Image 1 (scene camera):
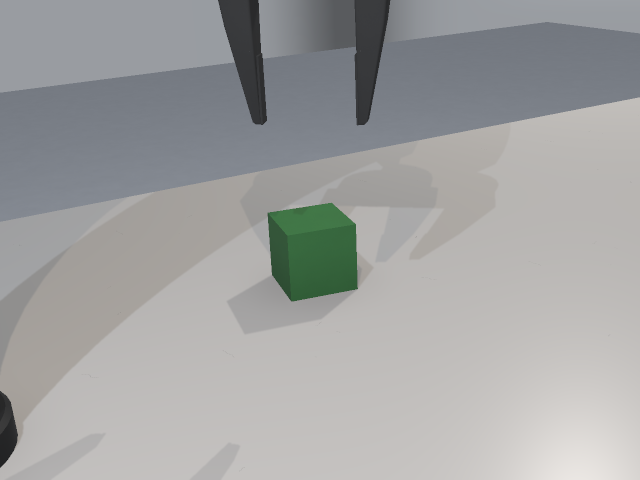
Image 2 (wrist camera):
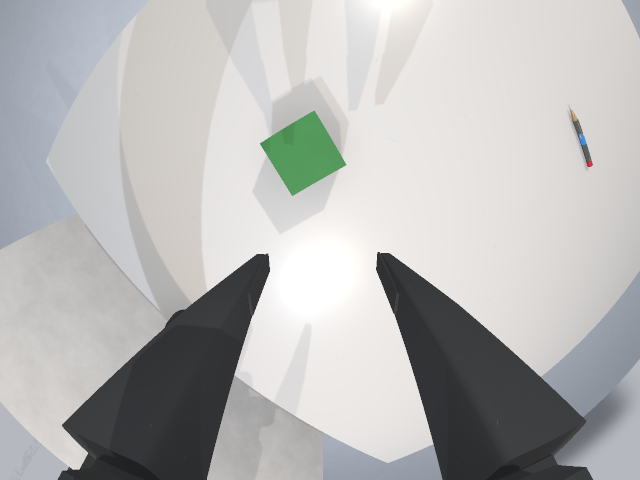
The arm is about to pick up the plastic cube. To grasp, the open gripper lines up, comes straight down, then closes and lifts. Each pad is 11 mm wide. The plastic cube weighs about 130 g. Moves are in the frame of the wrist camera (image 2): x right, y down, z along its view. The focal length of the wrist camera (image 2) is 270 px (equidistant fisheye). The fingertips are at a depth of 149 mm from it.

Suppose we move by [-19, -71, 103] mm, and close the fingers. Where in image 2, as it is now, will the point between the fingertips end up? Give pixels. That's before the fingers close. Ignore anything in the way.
[301, 177]

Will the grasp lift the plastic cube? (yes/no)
no

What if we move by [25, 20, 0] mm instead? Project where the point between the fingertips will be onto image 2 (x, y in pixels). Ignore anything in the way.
[367, 296]

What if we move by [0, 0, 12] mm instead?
[322, 260]

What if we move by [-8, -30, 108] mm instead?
[313, 221]

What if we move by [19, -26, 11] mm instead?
[354, 215]

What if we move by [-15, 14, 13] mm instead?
[297, 282]

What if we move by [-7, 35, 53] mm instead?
[313, 301]

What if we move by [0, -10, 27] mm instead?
[322, 243]

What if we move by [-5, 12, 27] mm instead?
[315, 276]
